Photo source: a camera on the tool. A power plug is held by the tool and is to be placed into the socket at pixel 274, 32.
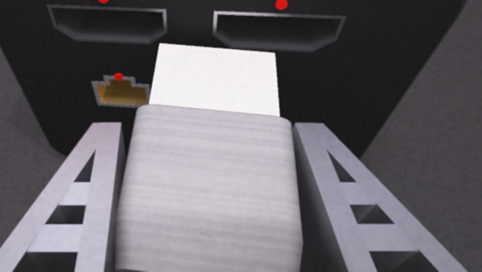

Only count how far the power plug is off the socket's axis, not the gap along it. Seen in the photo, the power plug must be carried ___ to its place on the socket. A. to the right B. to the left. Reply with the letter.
A
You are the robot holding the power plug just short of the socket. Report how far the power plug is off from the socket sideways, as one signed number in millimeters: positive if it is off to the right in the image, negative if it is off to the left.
-11.6 mm
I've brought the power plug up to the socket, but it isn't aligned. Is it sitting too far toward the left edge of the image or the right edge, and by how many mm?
The left edge, 11.6 mm
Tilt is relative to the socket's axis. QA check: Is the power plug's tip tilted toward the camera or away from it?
The tip is tilted 6° toward the camera.
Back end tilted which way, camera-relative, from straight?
Away from the camera.
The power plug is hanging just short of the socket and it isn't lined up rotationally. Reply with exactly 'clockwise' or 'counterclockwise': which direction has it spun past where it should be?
clockwise
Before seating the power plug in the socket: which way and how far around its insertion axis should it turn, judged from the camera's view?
counterclockwise 2°
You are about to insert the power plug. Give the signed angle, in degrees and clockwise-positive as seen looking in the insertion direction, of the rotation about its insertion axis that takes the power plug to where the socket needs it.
-2°
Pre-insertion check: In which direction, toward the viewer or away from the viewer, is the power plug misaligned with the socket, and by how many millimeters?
Away from the viewer, 3.2 mm
